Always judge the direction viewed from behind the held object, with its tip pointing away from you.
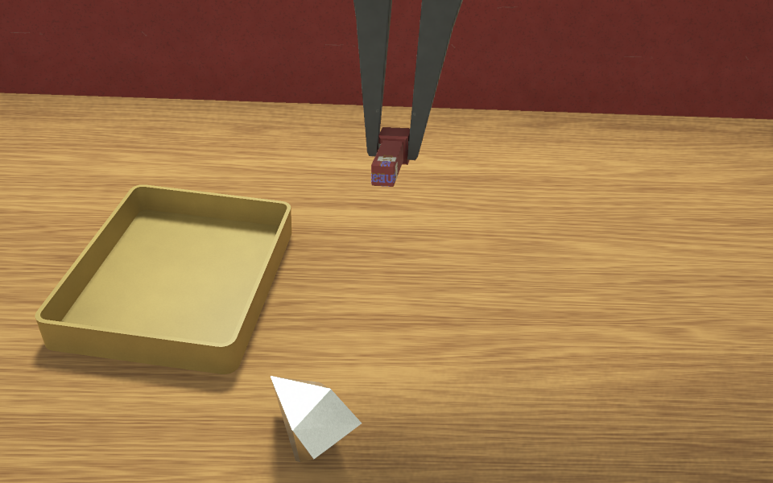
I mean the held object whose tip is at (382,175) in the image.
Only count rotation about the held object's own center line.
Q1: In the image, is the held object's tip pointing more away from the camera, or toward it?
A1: toward
